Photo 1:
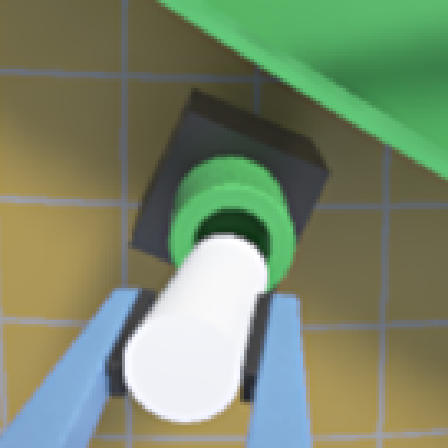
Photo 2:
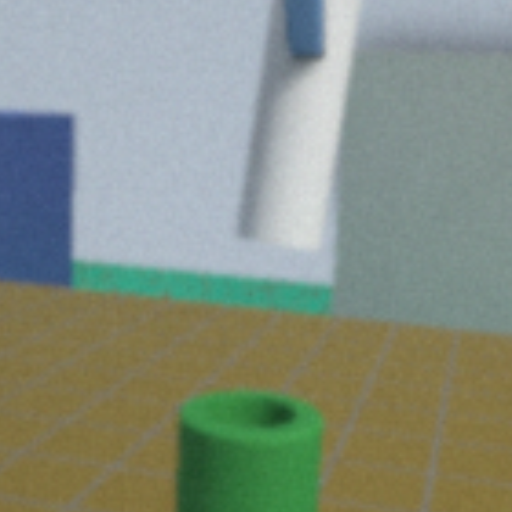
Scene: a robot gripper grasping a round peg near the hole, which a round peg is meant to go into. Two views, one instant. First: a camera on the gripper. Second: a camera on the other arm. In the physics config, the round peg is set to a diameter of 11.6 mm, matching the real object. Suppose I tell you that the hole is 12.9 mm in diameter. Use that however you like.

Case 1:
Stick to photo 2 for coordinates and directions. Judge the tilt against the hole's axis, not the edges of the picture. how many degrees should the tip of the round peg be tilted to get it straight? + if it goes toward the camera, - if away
-5°
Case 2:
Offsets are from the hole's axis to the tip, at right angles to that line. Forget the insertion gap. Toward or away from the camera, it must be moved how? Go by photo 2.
Toward the camera
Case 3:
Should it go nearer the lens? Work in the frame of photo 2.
Yes
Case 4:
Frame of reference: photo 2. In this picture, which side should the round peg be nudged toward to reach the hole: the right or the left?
It should be nudged toward the left.
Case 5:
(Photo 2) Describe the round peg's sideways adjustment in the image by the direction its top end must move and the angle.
Left, 6°
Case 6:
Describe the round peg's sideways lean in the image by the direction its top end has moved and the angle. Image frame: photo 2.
Right, 6°
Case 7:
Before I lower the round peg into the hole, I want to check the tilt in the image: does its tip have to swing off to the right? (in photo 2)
Yes
